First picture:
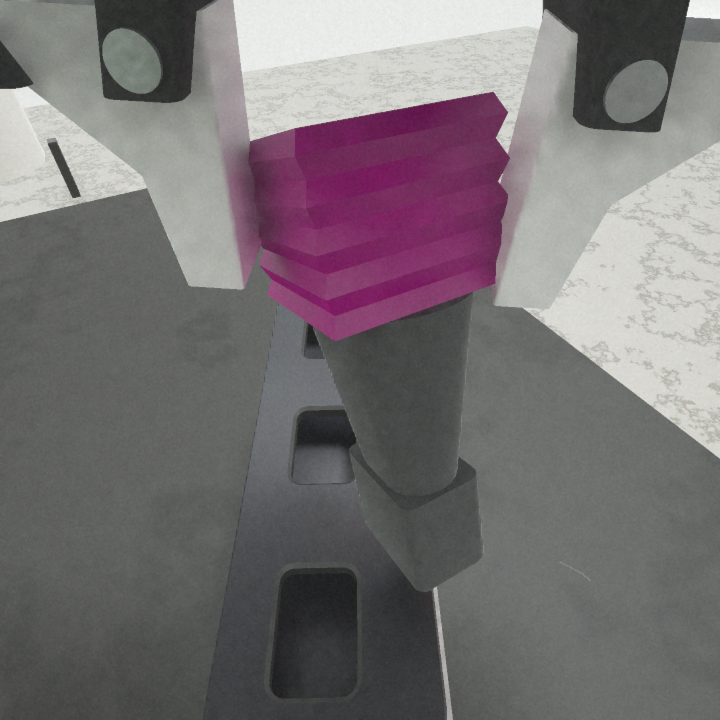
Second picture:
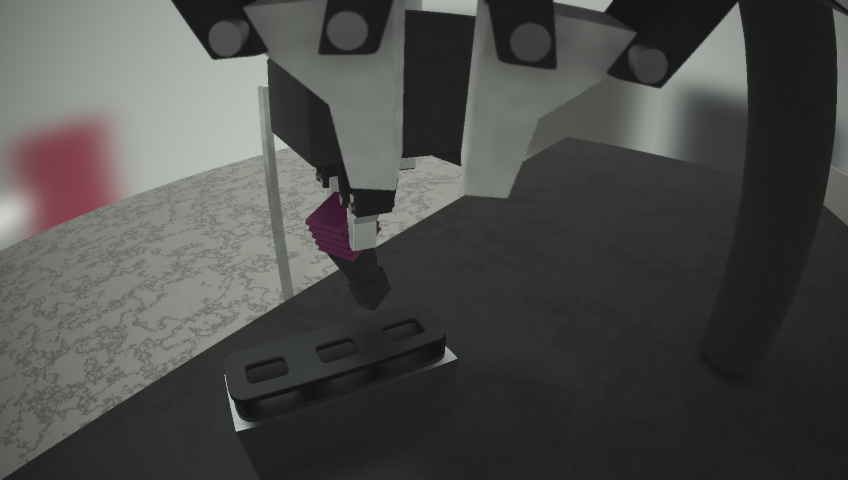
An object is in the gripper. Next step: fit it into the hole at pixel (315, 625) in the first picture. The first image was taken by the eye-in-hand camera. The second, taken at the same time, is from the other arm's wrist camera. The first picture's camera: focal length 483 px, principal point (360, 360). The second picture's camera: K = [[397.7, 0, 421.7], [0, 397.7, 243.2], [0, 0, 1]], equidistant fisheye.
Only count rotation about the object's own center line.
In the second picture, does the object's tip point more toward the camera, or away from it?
Away
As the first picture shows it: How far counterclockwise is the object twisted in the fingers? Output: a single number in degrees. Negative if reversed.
29
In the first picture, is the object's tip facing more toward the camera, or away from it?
Away
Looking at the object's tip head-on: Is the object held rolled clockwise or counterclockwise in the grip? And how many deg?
Clockwise, 29 degrees
